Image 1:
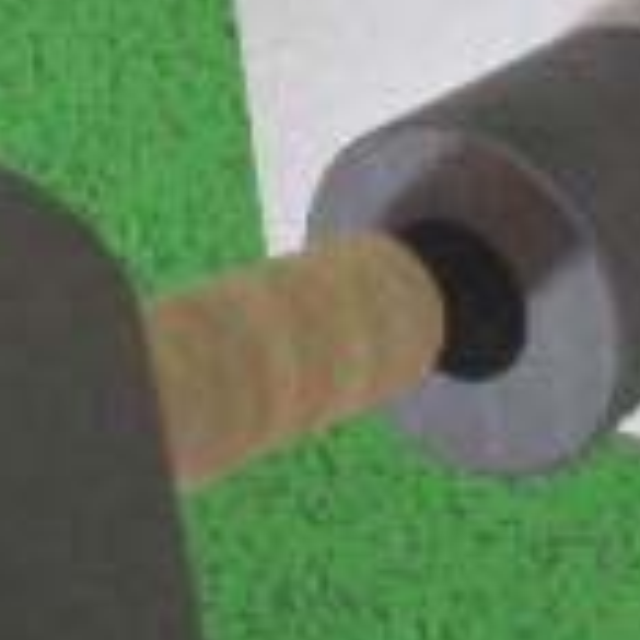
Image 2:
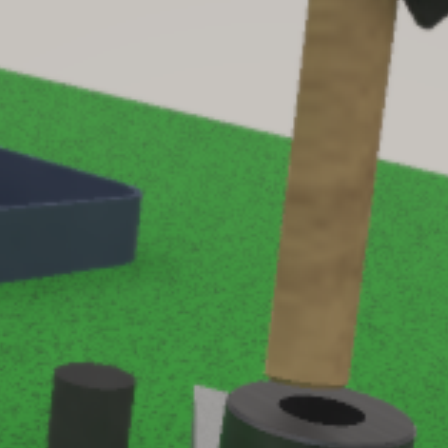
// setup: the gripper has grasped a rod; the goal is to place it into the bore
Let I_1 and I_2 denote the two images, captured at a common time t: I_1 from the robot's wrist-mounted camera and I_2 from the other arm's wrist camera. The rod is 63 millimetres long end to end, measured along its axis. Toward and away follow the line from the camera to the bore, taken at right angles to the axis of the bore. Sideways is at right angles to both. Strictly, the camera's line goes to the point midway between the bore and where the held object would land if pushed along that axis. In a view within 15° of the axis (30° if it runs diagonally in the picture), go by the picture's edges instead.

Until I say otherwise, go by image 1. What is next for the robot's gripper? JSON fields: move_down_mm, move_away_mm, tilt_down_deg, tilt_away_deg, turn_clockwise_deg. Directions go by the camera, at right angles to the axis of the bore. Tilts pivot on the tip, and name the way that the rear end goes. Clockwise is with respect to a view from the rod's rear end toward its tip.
{"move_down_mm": 1.6, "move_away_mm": -2.3, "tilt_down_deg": 5, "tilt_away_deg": 9, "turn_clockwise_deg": 0}
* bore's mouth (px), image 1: (452, 300)
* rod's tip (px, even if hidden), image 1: (376, 308)
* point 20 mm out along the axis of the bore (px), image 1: (235, 437)
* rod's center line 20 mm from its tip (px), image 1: (175, 386)
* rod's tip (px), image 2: (305, 383)
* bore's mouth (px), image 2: (322, 410)
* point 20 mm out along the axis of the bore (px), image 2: (357, 211)
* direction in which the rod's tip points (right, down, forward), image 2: [-0.12, 0.97, 0.22]
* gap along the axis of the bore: 3.0 mm
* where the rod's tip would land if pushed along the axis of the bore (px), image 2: (300, 412)
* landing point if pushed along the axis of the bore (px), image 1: (406, 290)
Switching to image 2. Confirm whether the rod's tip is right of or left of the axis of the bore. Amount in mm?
left, 2.1 mm
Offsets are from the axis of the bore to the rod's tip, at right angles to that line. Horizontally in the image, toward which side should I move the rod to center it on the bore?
The right.
